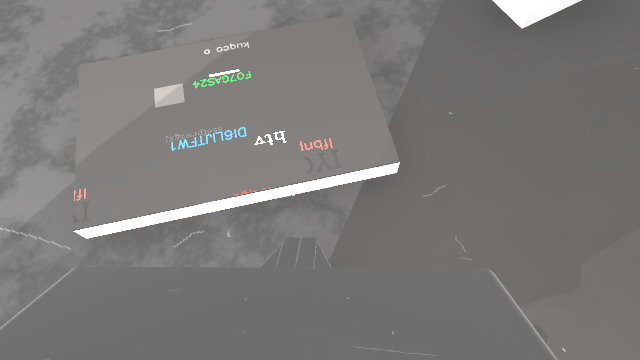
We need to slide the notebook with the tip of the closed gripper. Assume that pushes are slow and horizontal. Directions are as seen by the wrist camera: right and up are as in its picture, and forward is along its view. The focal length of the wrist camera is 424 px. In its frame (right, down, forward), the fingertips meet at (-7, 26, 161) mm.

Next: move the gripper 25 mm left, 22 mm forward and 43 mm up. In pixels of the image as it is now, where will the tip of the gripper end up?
(245, 142)

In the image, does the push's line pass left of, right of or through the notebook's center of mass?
Through it

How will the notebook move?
It slides along with almost no turn.

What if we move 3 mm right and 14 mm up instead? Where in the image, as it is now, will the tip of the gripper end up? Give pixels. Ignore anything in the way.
(309, 212)

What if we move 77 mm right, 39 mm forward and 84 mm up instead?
(467, 58)

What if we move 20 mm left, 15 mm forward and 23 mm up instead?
(252, 188)

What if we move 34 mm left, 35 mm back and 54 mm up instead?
(179, 88)
